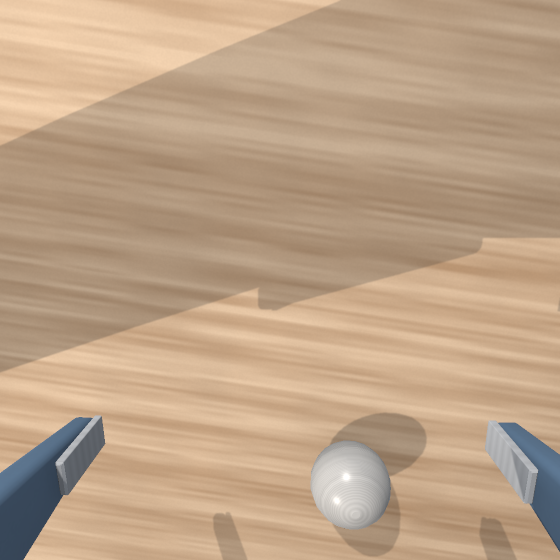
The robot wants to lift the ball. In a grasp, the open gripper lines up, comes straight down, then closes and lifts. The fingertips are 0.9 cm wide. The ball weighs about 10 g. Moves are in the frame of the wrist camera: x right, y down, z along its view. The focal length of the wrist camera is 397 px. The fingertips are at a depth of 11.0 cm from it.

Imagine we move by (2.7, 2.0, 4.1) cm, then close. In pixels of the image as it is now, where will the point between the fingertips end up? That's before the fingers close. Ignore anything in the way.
(358, 442)

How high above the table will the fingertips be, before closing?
2.0 cm

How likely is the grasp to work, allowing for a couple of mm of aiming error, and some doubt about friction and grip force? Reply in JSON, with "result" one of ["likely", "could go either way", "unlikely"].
{"result": "unlikely"}

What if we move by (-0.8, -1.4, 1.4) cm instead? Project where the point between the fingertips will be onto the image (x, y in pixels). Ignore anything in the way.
(265, 370)

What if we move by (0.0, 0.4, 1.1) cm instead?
(291, 432)

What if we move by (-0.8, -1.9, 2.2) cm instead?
(266, 351)

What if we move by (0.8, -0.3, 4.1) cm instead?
(309, 383)

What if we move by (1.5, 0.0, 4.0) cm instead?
(327, 391)

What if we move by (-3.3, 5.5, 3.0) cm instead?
(196, 554)
